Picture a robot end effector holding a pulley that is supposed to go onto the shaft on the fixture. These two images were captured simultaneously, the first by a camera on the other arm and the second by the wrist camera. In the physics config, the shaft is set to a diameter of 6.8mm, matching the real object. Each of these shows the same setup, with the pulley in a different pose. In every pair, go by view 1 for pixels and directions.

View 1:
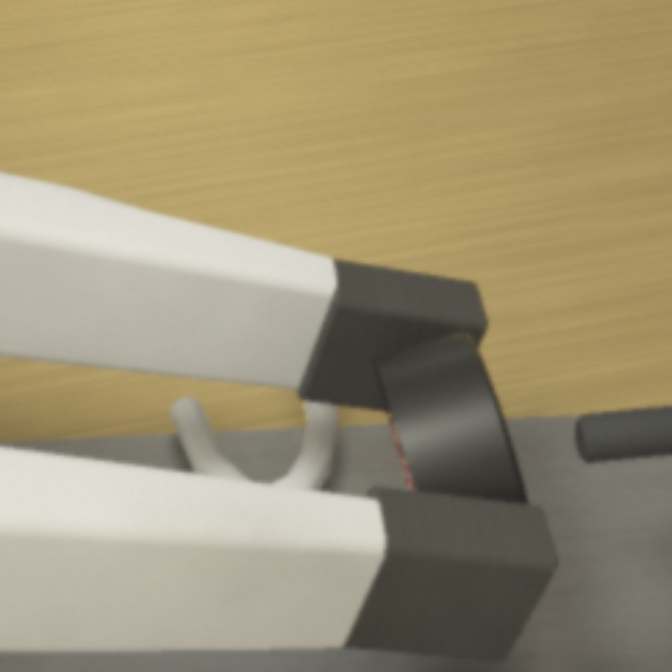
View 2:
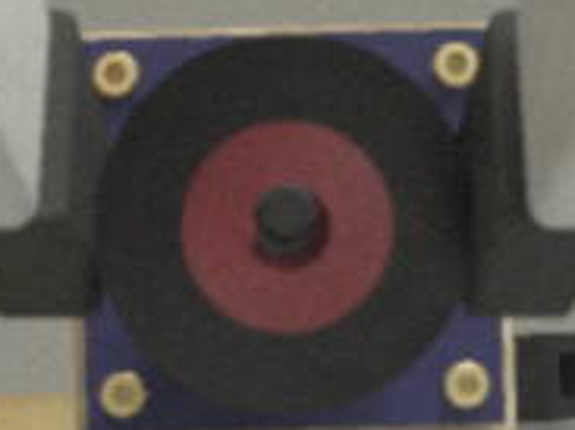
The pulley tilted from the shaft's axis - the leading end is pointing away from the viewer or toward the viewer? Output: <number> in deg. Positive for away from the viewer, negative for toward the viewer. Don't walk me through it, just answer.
-5
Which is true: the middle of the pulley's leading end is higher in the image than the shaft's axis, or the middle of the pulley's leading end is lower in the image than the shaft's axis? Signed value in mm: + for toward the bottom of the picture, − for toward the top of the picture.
0
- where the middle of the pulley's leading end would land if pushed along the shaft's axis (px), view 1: (576, 442)

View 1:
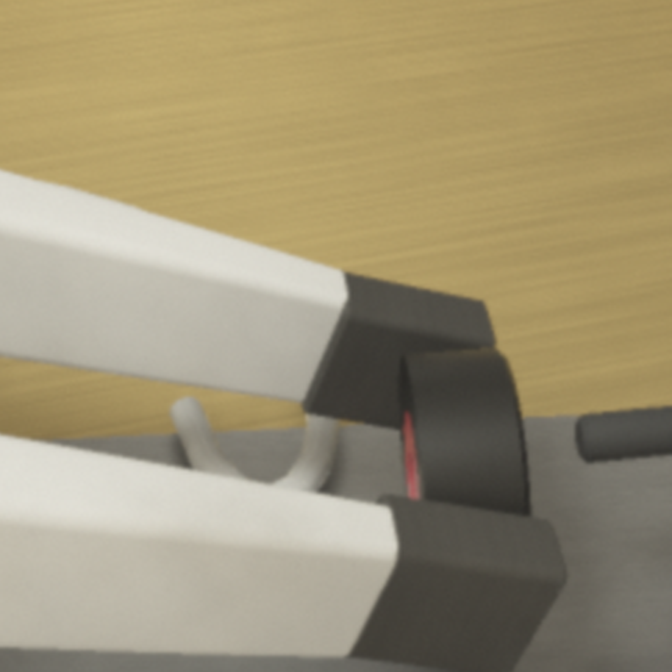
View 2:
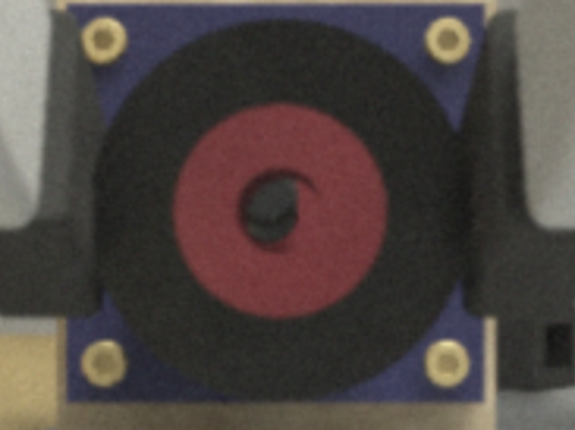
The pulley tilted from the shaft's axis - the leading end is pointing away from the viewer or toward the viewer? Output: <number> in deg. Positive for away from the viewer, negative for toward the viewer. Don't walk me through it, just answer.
-2
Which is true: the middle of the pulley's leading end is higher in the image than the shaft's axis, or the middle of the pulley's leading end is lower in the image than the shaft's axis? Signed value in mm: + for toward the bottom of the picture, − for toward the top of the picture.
4
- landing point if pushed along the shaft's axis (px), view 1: (580, 465)

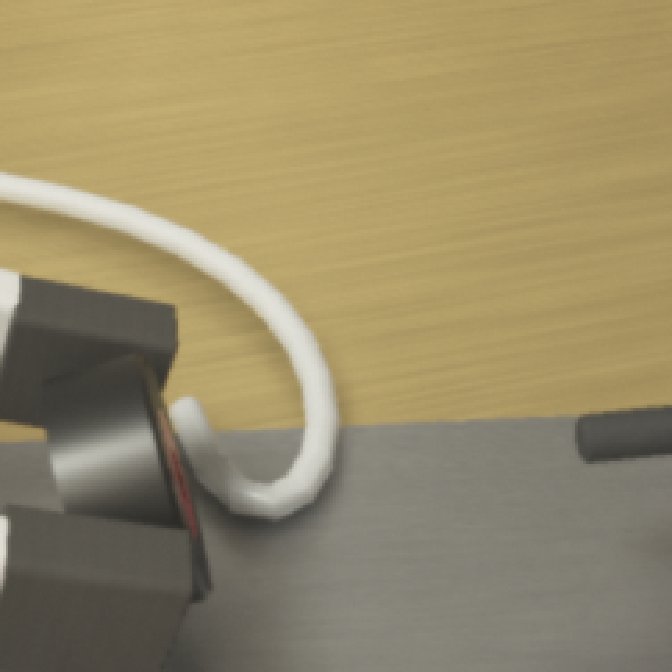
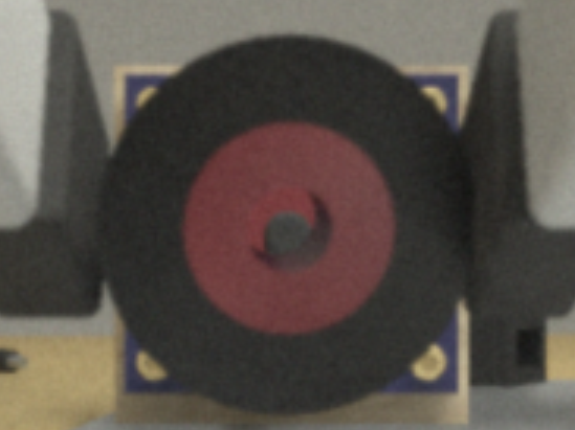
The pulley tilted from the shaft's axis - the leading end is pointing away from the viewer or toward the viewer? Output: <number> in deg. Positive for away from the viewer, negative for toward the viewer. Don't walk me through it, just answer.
-2
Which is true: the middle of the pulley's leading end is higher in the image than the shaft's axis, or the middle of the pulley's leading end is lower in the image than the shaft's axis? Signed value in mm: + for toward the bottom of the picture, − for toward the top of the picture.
0
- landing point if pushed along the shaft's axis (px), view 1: (576, 436)

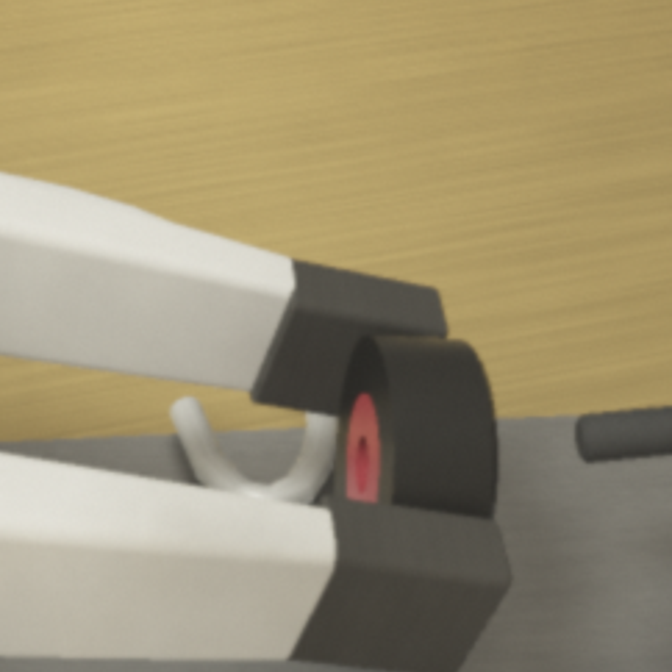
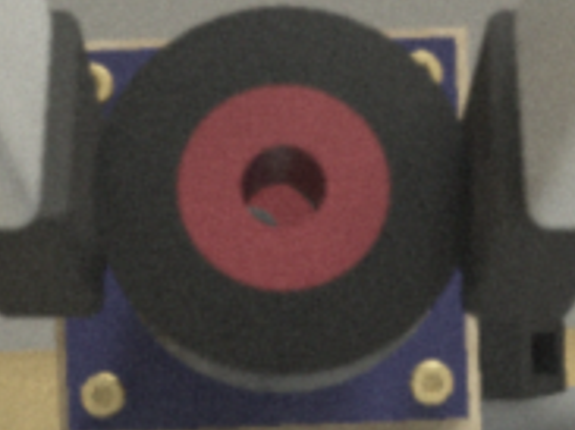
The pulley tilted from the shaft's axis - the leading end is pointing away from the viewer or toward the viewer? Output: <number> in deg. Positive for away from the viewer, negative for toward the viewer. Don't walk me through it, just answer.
8
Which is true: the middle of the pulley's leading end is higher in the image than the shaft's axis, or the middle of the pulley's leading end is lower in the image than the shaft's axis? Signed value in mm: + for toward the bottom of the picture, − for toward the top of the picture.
2
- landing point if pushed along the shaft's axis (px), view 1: (585, 454)

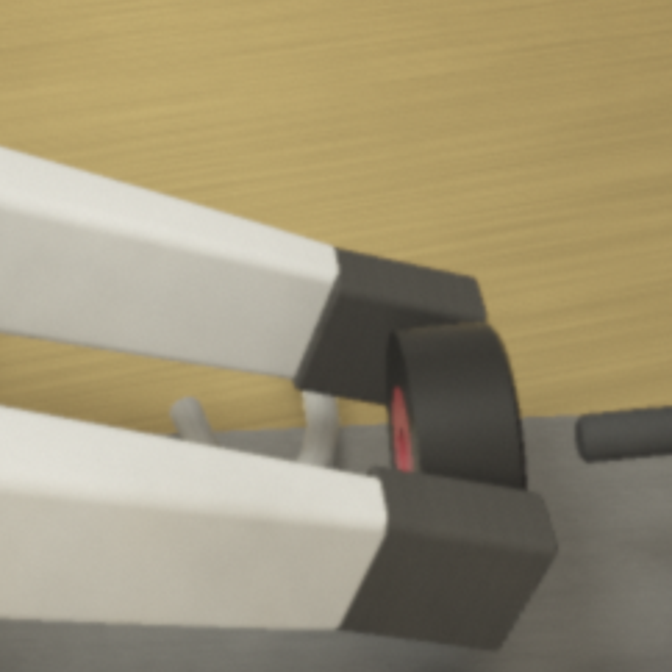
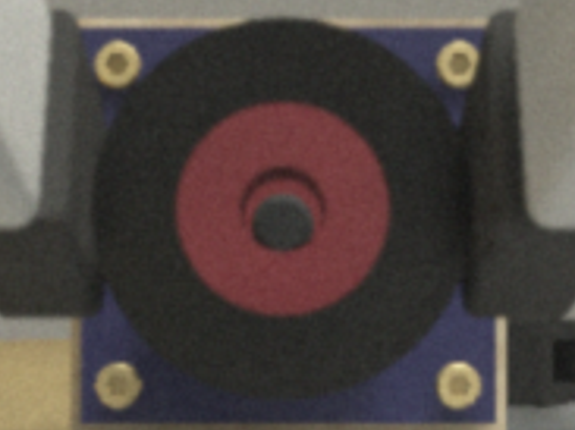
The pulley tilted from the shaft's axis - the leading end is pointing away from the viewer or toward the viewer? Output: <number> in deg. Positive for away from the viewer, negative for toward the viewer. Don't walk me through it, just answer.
0
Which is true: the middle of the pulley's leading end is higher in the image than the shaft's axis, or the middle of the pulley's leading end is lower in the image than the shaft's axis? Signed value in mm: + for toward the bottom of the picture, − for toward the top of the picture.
0
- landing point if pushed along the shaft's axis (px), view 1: (579, 439)
